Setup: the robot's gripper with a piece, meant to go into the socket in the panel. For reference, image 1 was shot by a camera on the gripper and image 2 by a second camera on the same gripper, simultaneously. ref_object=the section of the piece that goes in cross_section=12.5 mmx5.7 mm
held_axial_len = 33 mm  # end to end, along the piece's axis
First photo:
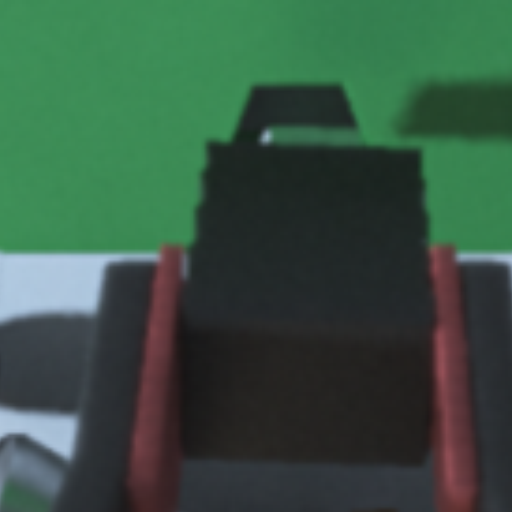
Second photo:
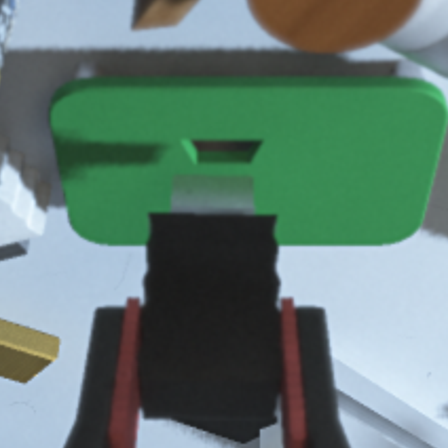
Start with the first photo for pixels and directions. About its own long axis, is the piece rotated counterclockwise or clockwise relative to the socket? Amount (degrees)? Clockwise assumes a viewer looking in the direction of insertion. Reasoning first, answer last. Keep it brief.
Across its tip, its midline runs from (251, 152) to (375, 156)
Matched to the socket, that would run from (251, 154) to (375, 154)
So it's rolled about 2° clockwise
So: 2° clockwise
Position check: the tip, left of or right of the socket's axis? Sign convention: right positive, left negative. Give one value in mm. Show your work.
Tip at (313, 154), socket at (298, 114)
Gap along the axis ≈ 6.9 mm
Pushed straight in, it lands at (314, 118)
Its miss has a component of 15.9 px right
Scale that way ≈ 10.29 px/mm
Offset = 15.9 / 10.29 = 1.5 mm
So: 1.5
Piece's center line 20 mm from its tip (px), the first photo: (309, 282)
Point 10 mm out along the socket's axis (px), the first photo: (296, 167)
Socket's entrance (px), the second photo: (222, 152)
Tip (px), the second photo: (212, 185)
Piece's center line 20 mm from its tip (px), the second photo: (210, 304)
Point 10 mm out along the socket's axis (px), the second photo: (222, 203)
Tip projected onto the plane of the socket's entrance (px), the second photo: (213, 150)
